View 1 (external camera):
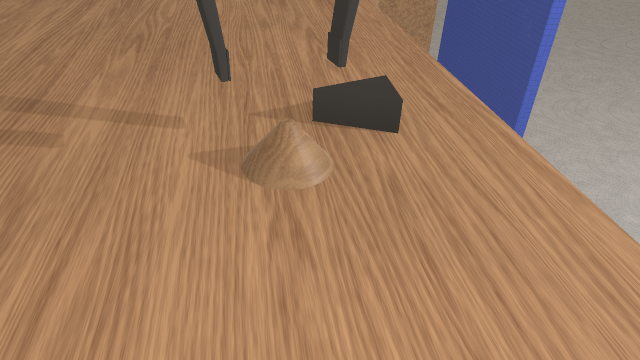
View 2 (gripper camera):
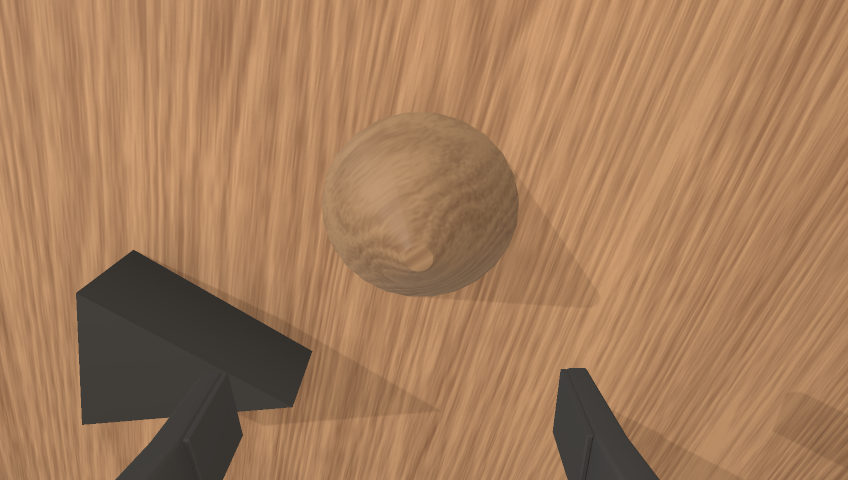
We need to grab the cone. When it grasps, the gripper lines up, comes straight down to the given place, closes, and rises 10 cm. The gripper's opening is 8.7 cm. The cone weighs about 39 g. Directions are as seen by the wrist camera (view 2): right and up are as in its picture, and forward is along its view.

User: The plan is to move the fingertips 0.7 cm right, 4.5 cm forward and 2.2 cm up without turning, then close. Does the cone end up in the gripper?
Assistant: No

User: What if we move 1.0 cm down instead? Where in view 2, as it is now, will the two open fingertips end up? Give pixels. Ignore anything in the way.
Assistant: [236, 442] and [556, 439]

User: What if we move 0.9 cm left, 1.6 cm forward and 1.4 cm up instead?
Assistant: [227, 340] and [510, 336]

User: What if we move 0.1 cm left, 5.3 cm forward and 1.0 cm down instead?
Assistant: [289, 381] and [515, 378]
